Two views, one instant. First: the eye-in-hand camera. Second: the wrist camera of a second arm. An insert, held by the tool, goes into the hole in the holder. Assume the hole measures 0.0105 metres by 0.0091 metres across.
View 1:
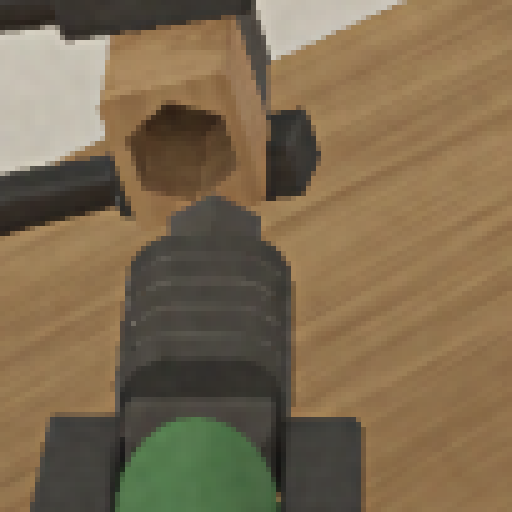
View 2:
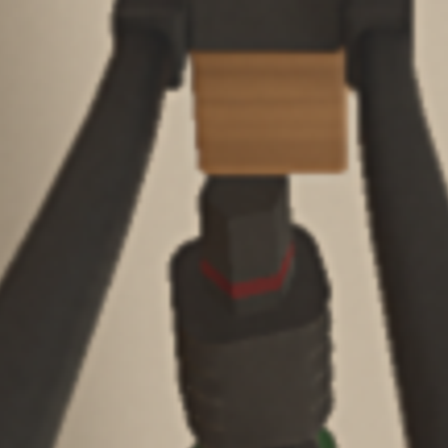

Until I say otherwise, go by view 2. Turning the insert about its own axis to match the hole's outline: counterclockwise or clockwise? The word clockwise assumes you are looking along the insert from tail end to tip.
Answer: Counterclockwise
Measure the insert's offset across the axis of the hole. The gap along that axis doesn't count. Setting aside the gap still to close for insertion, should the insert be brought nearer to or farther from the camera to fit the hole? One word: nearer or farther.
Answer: nearer
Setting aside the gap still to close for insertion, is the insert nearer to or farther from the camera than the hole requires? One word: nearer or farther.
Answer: farther
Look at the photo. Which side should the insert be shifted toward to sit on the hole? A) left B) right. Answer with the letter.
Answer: B
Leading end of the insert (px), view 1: (214, 236)
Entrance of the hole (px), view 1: (182, 152)
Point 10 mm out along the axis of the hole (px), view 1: (177, 204)
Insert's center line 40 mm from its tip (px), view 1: (199, 497)
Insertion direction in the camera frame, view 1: [0.02, -0.43, 0.90]
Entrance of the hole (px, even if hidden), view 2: (274, 122)
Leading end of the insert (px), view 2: (243, 184)
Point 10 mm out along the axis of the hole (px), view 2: (278, 198)
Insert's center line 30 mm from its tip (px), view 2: (255, 385)
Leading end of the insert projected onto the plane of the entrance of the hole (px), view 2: (238, 103)
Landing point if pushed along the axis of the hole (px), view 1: (218, 179)
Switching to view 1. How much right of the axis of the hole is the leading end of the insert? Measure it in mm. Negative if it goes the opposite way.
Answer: +3
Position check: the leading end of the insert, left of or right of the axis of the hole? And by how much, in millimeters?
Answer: Right, 3 mm
